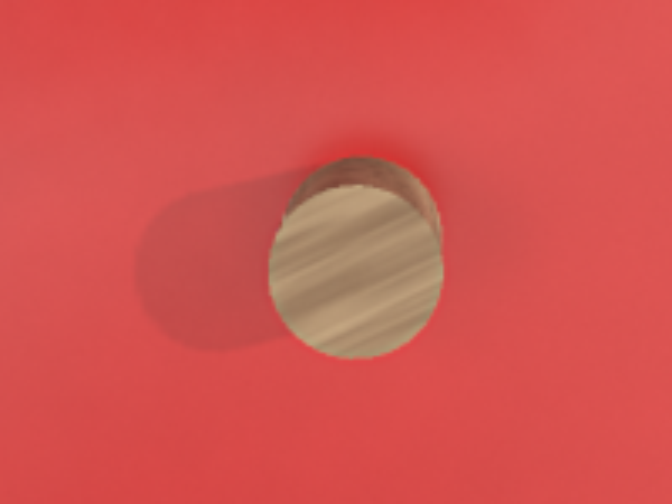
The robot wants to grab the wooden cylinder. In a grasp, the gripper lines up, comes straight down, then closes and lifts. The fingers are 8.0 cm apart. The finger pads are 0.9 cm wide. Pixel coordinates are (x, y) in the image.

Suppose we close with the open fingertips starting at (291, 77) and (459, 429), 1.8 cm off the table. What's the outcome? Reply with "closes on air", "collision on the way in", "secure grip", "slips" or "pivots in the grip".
secure grip
